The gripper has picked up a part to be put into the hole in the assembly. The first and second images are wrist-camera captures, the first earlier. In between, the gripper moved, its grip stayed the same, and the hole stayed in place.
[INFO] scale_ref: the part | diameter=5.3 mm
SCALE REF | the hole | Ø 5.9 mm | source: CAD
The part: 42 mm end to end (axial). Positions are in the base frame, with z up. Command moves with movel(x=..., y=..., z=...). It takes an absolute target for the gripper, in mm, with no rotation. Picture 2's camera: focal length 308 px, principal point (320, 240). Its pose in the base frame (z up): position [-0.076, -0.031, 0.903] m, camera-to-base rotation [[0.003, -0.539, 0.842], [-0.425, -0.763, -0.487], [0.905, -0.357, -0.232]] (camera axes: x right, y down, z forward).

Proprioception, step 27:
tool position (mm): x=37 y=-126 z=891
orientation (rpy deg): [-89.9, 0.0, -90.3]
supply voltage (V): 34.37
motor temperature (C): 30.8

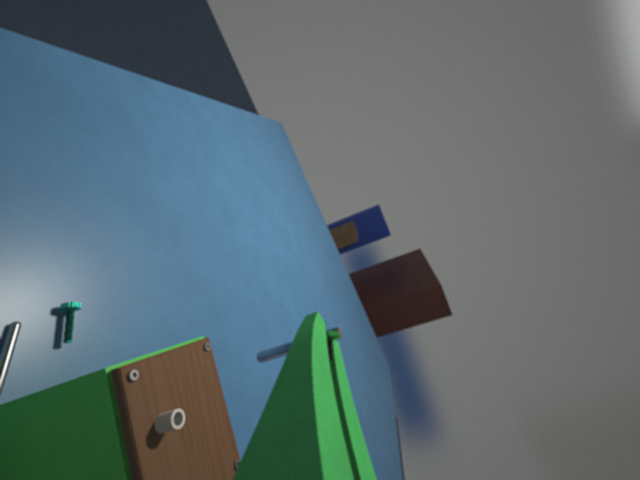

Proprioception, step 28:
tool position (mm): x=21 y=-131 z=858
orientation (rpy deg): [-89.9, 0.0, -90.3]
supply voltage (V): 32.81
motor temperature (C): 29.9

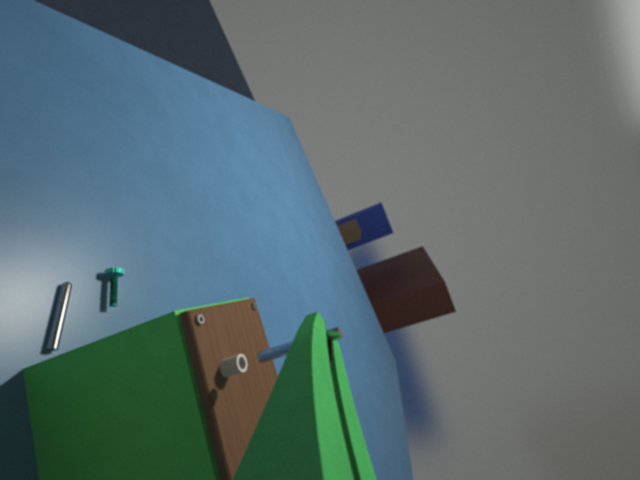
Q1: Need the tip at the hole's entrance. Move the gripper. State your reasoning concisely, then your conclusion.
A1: Now at x=21 y=-131 z=858
Move by x=0 y=0 z=-8
x: 21 + 0 = 21
y: -131 + 0 = -131
z: 858 - 8 = 850
=> movel(x=21, y=-131, z=850)

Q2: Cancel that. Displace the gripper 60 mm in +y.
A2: movel(x=21, y=-71, z=858)

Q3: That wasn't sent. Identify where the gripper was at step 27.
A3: x=37 y=-126 z=891
